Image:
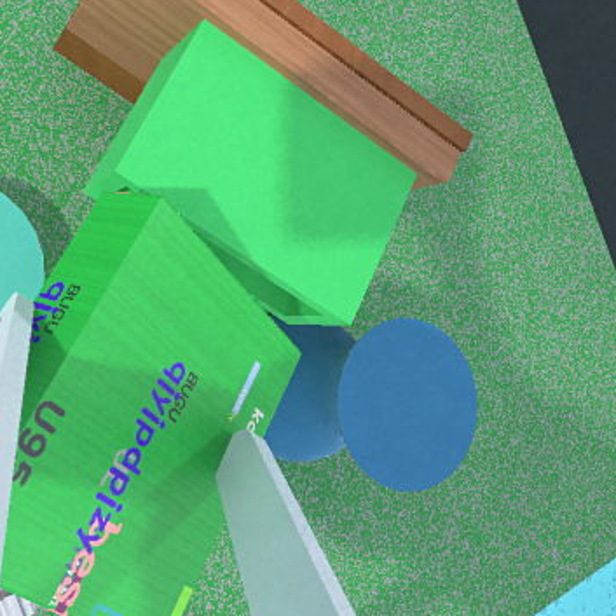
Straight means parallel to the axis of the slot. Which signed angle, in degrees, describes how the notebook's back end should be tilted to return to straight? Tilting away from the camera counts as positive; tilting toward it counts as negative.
+5°
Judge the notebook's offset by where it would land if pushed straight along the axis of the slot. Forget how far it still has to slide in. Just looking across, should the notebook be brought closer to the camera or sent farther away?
farther away
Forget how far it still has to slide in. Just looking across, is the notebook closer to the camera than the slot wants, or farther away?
closer
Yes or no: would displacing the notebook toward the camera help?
No
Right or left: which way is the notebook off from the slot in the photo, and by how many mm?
Right, 2.2 mm
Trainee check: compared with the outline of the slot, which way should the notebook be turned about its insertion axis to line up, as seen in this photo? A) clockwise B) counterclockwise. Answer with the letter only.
B
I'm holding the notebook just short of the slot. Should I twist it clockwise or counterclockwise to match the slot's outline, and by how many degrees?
Counterclockwise, 26 degrees.
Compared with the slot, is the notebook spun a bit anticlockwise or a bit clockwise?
clockwise
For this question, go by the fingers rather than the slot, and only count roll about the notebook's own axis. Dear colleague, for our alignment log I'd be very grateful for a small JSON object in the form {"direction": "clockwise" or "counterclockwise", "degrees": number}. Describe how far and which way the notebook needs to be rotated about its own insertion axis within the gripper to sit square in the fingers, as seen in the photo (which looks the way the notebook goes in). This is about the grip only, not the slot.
{"direction": "counterclockwise", "degrees": 26}
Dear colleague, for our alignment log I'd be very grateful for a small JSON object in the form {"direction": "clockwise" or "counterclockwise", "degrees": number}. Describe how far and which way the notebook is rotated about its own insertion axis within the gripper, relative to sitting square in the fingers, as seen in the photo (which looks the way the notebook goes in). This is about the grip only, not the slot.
{"direction": "clockwise", "degrees": 26}
